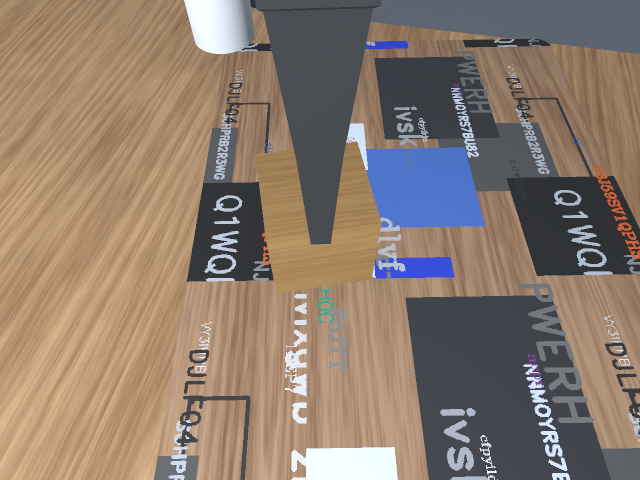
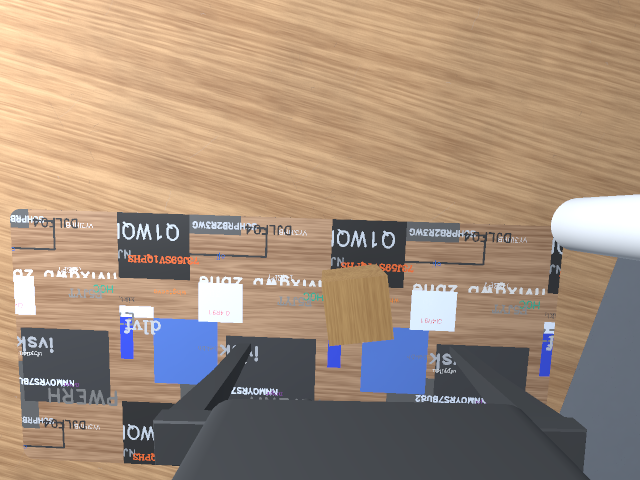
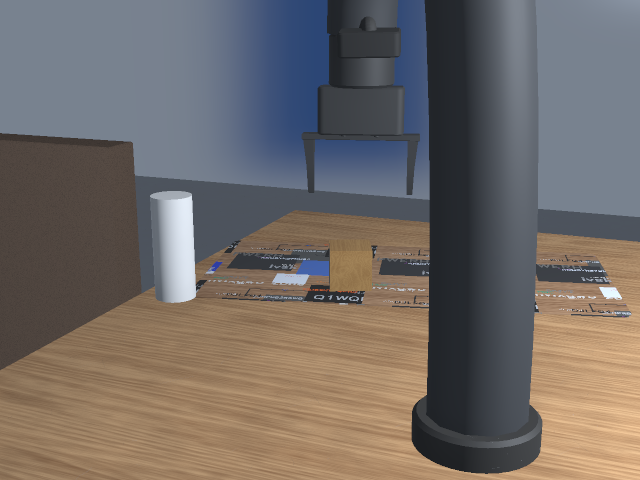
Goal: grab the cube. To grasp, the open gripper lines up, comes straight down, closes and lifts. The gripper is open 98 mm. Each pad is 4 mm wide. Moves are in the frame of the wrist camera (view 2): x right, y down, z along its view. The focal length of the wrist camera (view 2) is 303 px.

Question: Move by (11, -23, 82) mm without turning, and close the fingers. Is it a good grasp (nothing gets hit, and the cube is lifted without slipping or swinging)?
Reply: Yes.

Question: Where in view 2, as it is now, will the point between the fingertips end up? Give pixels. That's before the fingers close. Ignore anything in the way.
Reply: (353, 279)

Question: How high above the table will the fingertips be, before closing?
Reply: 18 mm

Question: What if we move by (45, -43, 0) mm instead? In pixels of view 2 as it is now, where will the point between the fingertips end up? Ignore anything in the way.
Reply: (440, 261)

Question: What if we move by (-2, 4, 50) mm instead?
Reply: (338, 327)

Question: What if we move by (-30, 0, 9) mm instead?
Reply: (290, 342)

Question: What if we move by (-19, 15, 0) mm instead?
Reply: (310, 378)

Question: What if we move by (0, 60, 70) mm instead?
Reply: (340, 396)

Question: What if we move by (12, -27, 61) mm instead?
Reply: (357, 278)

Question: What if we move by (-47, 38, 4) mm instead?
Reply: (255, 421)

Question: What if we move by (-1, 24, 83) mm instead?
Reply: (338, 340)
